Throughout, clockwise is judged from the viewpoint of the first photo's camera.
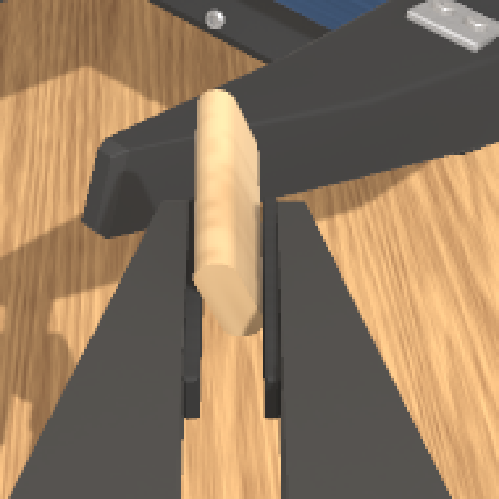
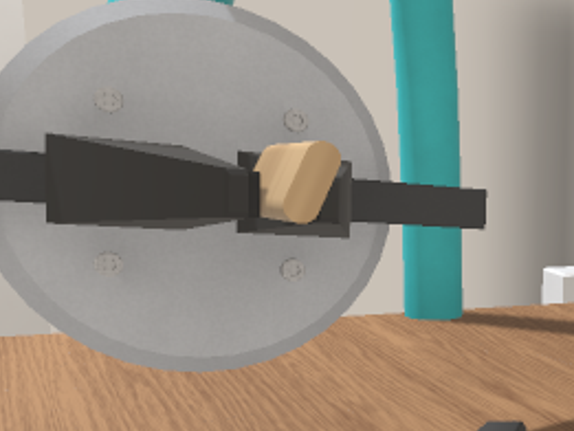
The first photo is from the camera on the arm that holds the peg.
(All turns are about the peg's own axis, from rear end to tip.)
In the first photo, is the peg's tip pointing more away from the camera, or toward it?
away

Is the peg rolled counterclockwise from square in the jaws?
yes
